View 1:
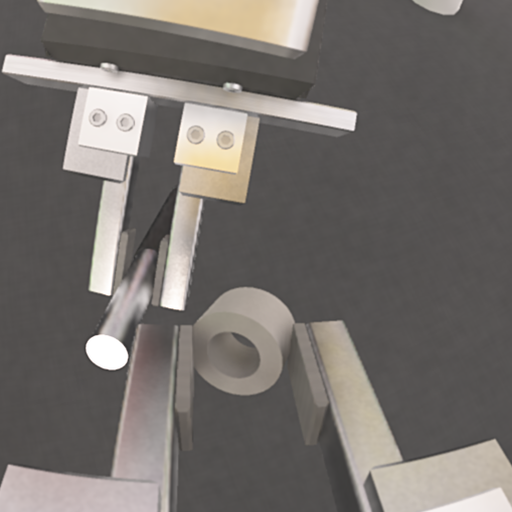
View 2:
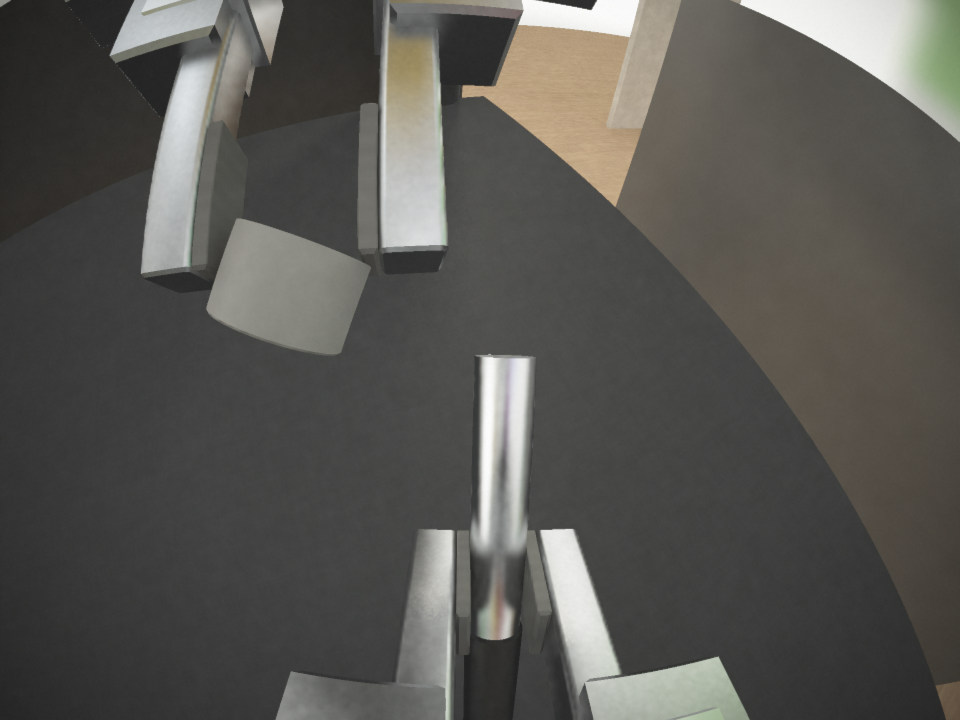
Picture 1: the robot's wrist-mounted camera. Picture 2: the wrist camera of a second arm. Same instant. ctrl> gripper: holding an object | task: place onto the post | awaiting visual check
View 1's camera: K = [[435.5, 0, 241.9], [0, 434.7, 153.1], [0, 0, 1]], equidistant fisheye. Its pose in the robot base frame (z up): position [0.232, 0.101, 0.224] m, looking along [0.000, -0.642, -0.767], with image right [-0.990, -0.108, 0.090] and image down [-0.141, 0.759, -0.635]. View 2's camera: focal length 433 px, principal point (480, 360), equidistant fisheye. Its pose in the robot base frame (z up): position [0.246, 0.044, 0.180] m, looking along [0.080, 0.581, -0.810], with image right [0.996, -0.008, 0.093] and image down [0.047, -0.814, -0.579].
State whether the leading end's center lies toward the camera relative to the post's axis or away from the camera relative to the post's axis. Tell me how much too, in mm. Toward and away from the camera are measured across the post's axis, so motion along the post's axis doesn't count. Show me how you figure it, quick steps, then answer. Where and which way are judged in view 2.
View 2: leading end at (273, 330), post at (505, 356)
View 1: leading end at (252, 326), post at (106, 352)
Let g be the gap along the axis, d the offset away from view 2's camera, and s the offset to the right in view 2
s ≈ -31.4 mm
In view 2 it looks 2.2 mm out along the axis: 1.0 g + 0.05 d + 0.01 s = 2.2
In view 1 it looks -15.9 mm out along the axis: 0.66 g + 0.68 d + 0.32 s = -15.9
Solving: g = 3.1 mm, d = -11.6 mm
So: 11.6 mm toward
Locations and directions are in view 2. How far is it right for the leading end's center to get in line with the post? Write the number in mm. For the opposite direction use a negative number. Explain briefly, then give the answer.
Leading end at (273, 330), post at (505, 356)
Gap along the axis ≈ 3.3 mm
Pushed straight on, it lands at (273, 357)
Its miss has a component of 235.8 px left
Scale that way ≈ 7.52 px/mm
Offset = 235.8 / 7.52 = 31.4 mm
So: 31.4
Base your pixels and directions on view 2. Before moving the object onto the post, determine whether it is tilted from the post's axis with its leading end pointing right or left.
left
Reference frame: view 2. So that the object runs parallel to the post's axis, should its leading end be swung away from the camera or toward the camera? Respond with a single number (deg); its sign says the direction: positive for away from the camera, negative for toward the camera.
-4
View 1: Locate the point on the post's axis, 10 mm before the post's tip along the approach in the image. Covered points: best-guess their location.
(93, 380)
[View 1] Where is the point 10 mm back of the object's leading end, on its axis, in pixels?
(235, 352)
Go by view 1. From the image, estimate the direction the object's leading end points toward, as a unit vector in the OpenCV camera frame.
[0.32, -0.11, 0.94]
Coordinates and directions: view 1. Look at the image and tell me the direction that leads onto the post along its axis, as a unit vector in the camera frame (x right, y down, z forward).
[0.00, -0.19, 0.98]
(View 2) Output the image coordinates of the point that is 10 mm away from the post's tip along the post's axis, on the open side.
(507, 290)
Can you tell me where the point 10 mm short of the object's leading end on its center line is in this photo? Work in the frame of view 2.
(300, 251)
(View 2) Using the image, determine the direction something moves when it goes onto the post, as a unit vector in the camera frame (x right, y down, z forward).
[-0.03, 1.00, 0.06]
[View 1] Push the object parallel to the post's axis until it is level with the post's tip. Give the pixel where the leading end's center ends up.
(252, 318)
